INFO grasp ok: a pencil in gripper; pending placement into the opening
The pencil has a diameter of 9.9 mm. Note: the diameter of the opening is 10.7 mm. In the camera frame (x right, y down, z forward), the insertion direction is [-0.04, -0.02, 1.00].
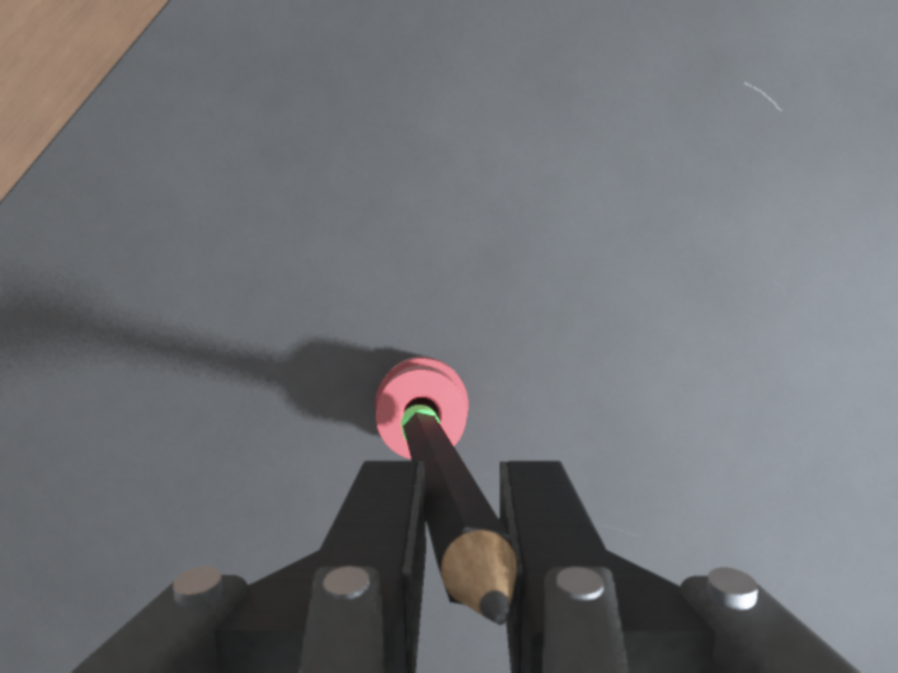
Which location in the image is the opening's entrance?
(421, 415)
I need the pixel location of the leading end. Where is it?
(418, 422)
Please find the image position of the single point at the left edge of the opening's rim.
(402, 415)
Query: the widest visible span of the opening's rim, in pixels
37 px
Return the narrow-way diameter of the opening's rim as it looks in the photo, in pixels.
37 px
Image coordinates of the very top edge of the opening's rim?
(421, 396)
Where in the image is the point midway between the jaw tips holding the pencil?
(462, 506)
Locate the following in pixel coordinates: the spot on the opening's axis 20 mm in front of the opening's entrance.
(420, 425)
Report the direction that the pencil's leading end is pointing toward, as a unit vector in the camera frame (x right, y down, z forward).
[-0.11, -0.02, 0.99]
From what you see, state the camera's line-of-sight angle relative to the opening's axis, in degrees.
8°
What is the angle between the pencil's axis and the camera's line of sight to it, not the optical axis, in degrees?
9°
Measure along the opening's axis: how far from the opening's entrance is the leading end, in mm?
Hard to tell from nearly end-on: probably 3 to 23 mm. A side view would settle it.
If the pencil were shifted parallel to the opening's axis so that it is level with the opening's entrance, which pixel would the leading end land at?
(419, 416)
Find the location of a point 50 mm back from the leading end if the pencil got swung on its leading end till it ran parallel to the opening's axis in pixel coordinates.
(416, 461)
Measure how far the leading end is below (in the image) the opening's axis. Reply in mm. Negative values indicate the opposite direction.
0.5
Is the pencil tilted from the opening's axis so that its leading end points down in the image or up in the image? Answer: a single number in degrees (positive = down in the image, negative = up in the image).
0
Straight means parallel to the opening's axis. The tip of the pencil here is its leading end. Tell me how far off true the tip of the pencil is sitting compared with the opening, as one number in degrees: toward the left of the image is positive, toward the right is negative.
4°
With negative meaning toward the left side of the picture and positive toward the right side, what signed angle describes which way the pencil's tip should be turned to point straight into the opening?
+4°
